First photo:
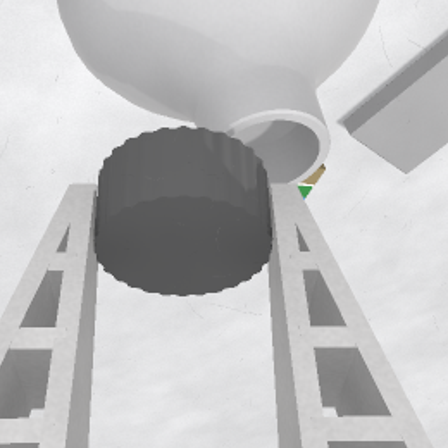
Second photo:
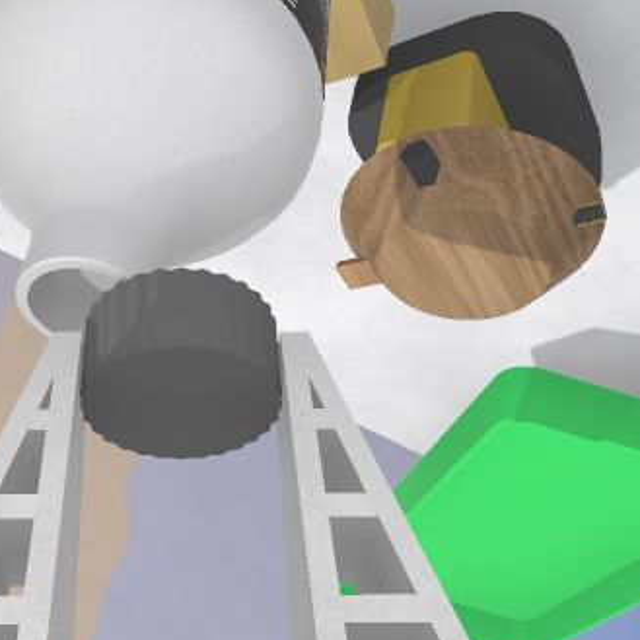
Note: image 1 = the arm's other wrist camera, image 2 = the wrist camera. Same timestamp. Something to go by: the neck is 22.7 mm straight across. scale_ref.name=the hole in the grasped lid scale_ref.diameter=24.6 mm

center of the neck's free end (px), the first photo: (268, 156)
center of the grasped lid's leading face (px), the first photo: (182, 183)
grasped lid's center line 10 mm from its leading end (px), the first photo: (183, 230)
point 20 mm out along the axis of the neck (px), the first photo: (293, 249)
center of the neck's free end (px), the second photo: (85, 308)
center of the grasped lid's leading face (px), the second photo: (180, 331)
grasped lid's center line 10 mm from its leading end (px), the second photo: (181, 385)
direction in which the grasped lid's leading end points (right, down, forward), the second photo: [-0.01, -0.79, 0.62]
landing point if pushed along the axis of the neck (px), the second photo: (183, 315)
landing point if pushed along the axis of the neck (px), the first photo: (180, 168)
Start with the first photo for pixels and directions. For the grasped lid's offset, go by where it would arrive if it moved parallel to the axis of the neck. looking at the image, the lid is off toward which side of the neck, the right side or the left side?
the left side
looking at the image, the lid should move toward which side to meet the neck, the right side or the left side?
the right side
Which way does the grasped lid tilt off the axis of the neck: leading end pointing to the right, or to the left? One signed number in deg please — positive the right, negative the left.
7.7
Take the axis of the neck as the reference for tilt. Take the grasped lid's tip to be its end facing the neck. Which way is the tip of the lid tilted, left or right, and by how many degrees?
Right, 7.7 degrees
